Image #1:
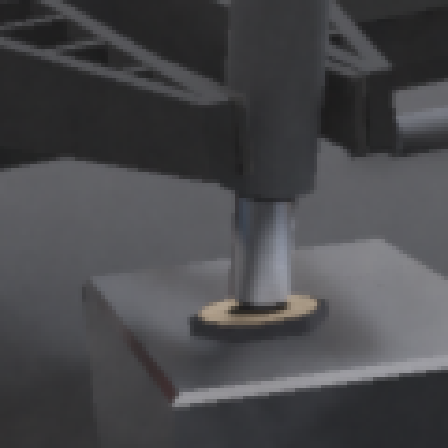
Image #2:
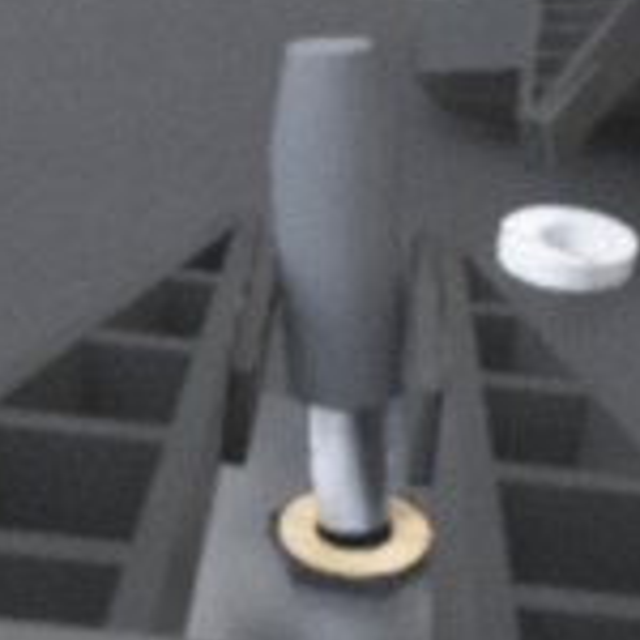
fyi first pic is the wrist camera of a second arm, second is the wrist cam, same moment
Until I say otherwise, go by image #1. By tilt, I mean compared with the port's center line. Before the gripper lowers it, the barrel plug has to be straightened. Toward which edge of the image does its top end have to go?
Left
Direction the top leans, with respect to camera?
Toward the camera.
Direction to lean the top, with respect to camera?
Away from the camera.
